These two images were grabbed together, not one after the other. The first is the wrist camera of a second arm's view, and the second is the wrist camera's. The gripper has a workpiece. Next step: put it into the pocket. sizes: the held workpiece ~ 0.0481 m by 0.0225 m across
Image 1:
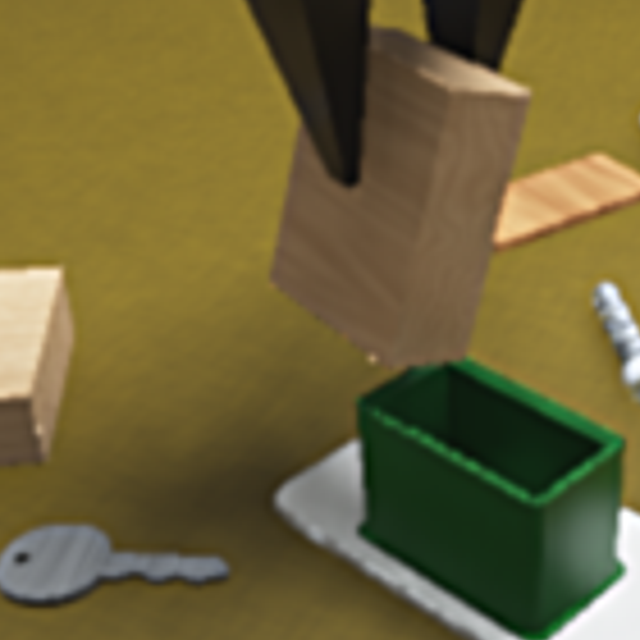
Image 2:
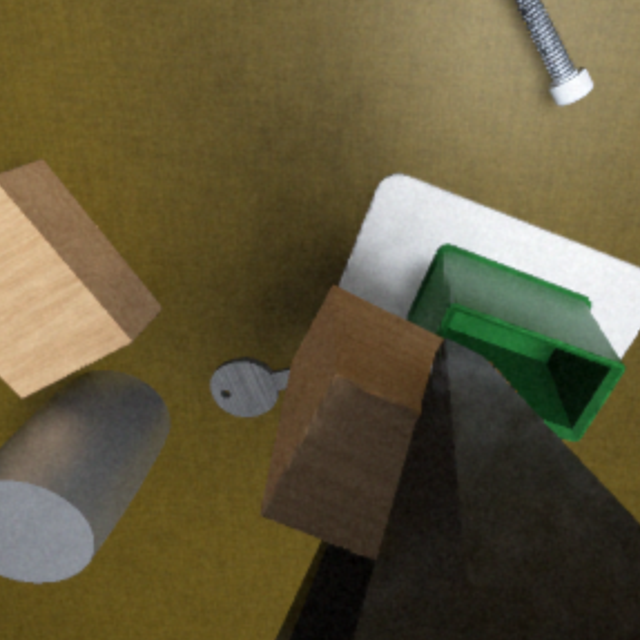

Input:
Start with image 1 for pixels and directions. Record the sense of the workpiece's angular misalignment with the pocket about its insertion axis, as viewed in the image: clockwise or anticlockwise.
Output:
clockwise

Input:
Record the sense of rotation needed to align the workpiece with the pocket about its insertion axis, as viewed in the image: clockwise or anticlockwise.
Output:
anticlockwise

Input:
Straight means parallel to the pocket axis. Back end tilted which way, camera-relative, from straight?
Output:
Away from the camera.

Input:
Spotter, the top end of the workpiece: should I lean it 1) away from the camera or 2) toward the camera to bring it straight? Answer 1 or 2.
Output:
2

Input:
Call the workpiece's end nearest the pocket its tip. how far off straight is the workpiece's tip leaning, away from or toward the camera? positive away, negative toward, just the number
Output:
-10°

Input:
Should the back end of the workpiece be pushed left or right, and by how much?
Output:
Left, 15°

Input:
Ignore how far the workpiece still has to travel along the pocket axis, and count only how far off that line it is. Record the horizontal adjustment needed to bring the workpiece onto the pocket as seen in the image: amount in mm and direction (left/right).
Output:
27.2 mm right

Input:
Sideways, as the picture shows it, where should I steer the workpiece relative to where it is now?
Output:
Further right

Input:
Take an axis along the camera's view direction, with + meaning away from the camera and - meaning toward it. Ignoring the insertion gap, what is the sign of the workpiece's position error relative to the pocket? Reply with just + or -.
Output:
+

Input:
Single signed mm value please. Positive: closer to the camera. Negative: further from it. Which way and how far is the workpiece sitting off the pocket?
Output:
-26.6
